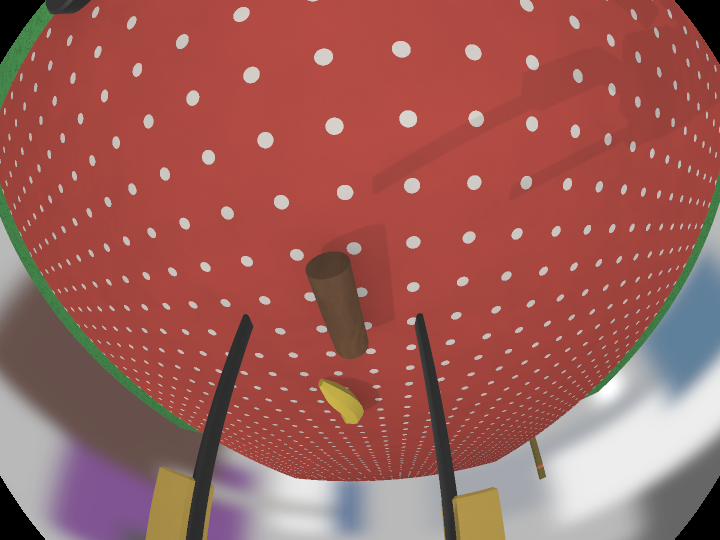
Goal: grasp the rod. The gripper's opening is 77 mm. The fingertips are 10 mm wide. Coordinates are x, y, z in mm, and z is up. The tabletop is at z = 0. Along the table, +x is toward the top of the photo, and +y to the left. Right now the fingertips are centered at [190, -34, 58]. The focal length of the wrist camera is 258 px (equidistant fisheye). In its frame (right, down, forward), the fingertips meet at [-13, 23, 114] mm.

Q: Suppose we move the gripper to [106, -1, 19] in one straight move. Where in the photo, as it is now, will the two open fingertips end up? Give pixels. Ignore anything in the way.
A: [258, 350] and [350, 353]

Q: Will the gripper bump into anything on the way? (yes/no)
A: yes
